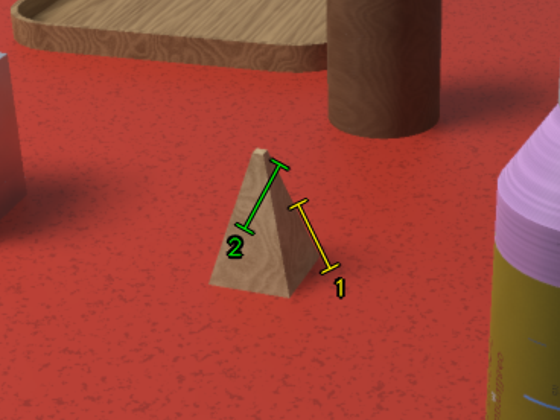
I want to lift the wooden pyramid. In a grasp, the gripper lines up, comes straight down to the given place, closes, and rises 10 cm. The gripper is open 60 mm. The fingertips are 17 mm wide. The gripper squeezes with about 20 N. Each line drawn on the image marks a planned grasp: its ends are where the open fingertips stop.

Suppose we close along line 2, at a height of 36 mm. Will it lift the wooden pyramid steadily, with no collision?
Yes
